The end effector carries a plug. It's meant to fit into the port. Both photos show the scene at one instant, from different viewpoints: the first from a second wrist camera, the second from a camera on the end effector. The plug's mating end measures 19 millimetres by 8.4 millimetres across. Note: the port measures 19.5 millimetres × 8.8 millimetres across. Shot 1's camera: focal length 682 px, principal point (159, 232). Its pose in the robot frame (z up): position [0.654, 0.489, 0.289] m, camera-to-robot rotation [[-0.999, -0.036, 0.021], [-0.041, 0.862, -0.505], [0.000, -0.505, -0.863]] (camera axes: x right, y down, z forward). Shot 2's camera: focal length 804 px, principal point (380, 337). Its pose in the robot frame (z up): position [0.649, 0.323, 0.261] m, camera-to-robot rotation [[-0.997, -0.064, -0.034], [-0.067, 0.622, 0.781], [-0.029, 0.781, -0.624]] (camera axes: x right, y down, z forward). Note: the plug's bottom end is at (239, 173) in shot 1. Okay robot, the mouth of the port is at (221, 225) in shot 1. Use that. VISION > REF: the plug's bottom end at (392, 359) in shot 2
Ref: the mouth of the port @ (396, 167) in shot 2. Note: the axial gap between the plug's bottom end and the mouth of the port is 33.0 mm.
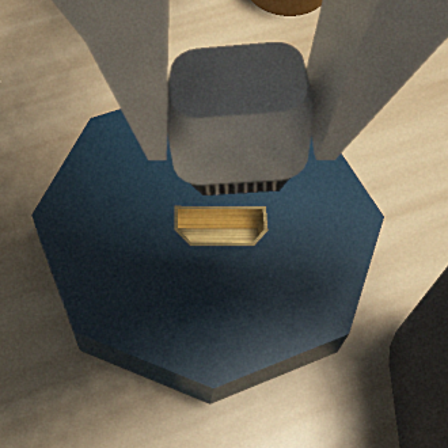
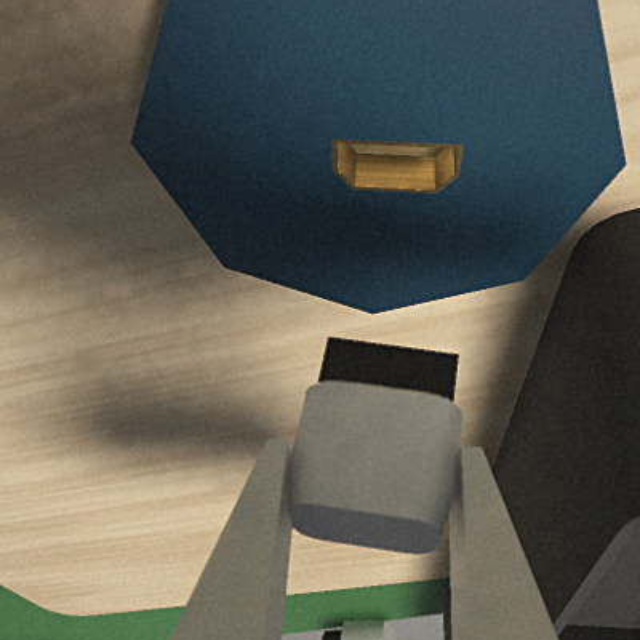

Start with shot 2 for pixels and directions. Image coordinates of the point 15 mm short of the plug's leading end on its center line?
(377, 450)

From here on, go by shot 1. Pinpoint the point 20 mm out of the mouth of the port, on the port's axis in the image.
(228, 174)

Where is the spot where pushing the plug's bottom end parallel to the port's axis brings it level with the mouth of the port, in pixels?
(224, 260)

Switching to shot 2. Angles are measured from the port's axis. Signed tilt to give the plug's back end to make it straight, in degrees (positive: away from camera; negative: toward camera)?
-4°

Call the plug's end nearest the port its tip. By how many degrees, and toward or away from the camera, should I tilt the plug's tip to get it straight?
4 degrees, away from the camera.

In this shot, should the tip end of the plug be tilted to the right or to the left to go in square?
It should be tilted to the left.

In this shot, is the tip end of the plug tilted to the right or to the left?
It's tilted to the right.

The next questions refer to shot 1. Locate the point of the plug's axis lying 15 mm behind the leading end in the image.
(238, 125)

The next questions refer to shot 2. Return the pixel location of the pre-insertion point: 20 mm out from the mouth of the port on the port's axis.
(394, 254)

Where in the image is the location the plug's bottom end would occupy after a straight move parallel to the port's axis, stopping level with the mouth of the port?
(396, 208)

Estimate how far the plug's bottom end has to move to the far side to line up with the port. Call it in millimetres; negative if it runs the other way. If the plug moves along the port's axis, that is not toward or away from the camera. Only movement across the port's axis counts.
-8.9

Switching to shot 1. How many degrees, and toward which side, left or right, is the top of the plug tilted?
6 degrees, left

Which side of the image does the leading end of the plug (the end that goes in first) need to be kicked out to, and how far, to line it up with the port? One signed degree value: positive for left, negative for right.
6°
